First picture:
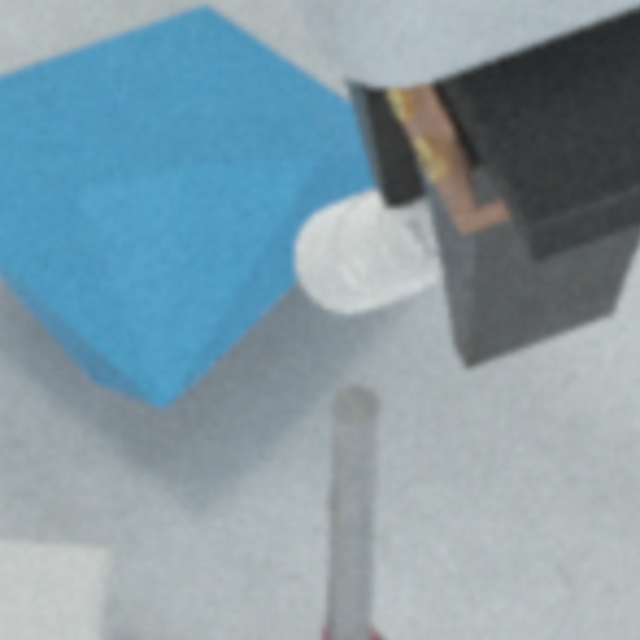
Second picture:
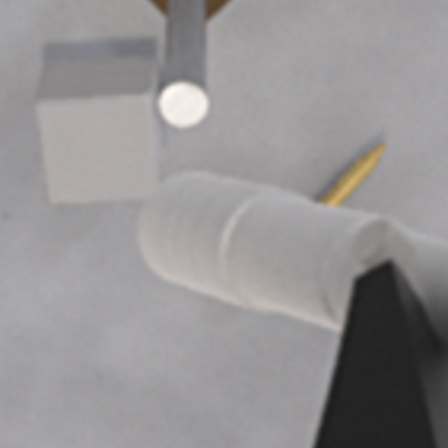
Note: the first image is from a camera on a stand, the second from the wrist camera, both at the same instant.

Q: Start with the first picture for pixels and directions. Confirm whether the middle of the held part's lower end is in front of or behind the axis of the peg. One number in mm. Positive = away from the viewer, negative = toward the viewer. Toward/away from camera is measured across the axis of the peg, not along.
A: -0.9
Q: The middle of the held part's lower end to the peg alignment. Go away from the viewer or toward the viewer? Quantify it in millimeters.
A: away, 0.9 mm
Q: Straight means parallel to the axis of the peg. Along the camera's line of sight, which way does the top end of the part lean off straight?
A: Toward the camera
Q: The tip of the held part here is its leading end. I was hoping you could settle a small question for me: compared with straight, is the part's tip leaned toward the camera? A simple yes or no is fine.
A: No
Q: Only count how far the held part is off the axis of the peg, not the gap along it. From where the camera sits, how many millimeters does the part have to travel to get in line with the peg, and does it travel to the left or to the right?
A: 1.6 mm, to the right
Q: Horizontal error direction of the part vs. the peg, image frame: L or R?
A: L
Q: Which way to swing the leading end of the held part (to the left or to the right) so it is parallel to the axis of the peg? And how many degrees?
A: right, 14 degrees
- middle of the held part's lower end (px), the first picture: [347, 258]
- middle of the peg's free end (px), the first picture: [356, 404]
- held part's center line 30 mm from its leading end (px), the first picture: [408, 236]
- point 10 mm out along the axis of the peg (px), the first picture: [357, 359]
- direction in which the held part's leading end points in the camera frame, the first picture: [-0.21, 0.12, 0.97]
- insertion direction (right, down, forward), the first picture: [0.01, 0.63, 0.78]
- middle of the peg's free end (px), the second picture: [183, 104]
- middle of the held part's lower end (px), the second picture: [188, 227]
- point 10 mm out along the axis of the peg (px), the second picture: [182, 135]
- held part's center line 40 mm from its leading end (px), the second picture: [380, 278]
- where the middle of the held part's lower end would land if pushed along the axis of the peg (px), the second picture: [191, 114]
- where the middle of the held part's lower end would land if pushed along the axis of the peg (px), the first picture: [343, 409]
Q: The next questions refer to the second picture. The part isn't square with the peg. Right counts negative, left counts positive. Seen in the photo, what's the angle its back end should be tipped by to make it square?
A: 28°
